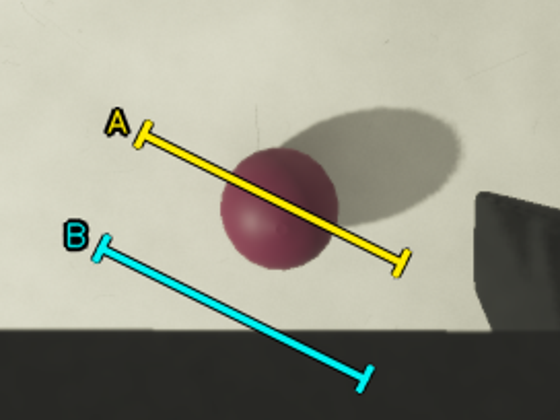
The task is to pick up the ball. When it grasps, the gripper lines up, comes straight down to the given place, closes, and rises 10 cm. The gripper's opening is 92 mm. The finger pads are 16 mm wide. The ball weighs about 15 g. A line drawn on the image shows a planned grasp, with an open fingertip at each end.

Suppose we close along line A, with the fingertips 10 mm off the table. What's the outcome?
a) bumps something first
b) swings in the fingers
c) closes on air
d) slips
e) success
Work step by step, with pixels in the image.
Open fingertips: [143, 134] and [401, 263]
Way in: clear.
The fingers overlap it by 27 mm from their tips.
Width at the pads: 36 mm
Once gripped, the pads press on it head-on.
Weight: about 15 g
Center of mass: [279, 207], 1 mm horizontally from the middle of where it's gripped
The pads can hold that.
Answer: e
